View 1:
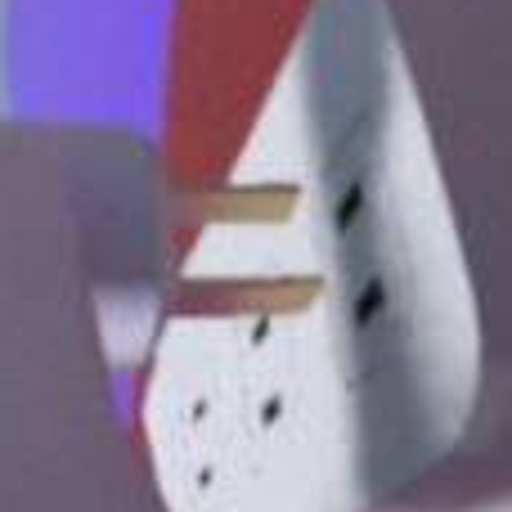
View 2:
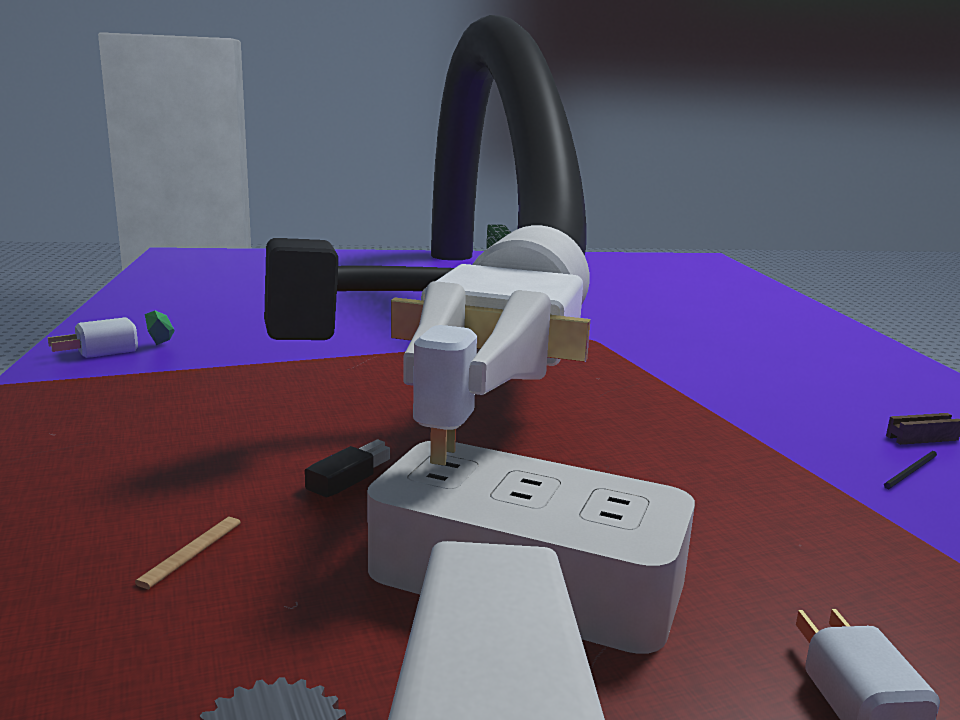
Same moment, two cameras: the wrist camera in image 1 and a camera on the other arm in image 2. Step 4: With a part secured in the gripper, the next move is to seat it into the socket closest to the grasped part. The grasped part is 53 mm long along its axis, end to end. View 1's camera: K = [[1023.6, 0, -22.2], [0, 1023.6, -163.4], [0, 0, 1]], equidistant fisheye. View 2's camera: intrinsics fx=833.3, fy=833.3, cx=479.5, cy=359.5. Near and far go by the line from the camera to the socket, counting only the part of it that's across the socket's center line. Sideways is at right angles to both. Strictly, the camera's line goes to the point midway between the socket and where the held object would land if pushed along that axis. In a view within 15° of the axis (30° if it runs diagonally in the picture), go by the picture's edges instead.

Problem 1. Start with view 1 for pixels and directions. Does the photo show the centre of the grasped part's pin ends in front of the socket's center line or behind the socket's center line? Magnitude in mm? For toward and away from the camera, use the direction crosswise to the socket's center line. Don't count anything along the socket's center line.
Behind, 0.5 mm
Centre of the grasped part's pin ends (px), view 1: (306, 247)
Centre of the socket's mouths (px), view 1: (358, 254)
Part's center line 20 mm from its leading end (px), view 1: (133, 249)
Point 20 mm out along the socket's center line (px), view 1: (190, 258)
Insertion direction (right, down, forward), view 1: [1.00, 0.07, 0.03]
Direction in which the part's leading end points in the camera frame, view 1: [1.00, 0.07, 0.03]
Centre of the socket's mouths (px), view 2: (443, 470)
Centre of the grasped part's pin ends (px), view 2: (442, 457)
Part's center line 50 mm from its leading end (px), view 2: (446, 341)
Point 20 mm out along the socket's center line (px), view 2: (444, 426)
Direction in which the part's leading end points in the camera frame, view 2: [-0.04, 0.95, 0.32]
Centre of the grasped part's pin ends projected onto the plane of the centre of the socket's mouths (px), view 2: (442, 471)
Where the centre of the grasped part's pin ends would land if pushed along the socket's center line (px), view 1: (356, 245)
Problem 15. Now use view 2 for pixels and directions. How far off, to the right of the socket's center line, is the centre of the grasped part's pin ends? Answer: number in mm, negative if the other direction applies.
-0.4
